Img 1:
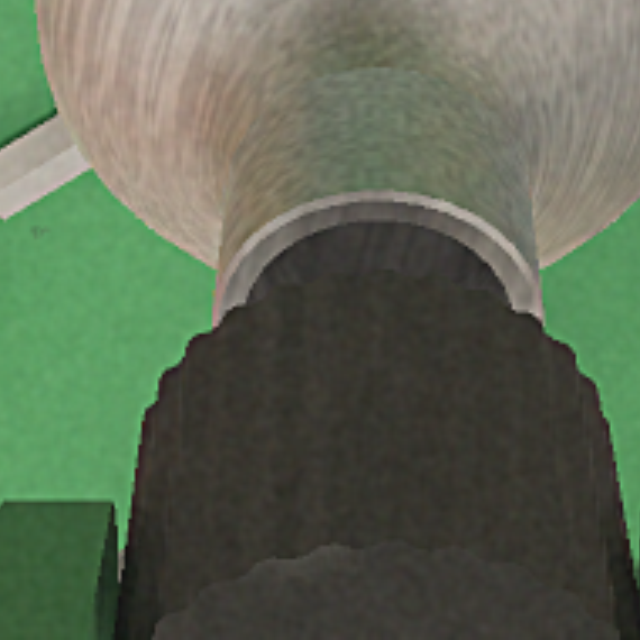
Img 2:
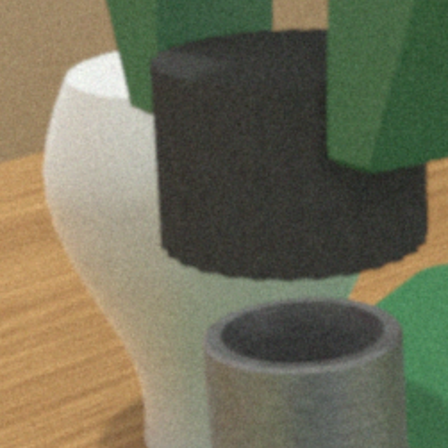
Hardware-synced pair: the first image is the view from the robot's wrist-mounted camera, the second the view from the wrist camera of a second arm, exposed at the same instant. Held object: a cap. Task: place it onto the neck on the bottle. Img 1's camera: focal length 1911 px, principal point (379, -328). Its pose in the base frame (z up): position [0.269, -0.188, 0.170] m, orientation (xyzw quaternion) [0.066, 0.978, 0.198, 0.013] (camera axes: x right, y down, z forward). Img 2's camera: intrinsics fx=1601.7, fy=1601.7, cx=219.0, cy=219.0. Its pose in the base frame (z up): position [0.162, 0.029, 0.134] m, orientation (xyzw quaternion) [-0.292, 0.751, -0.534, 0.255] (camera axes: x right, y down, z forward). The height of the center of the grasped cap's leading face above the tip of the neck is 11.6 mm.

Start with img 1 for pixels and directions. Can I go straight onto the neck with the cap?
Yes. It's lined up and straight, so push it straight on.
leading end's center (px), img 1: (375, 461)
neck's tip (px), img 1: (377, 330)
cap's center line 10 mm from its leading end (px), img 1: (377, 588)
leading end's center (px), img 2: (293, 236)
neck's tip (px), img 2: (301, 330)
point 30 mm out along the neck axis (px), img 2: (286, 76)
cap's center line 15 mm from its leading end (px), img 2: (289, 107)
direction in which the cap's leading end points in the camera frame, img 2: [0.05, 0.95, 0.30]
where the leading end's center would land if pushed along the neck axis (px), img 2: (299, 331)
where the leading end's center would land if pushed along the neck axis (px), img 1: (375, 333)
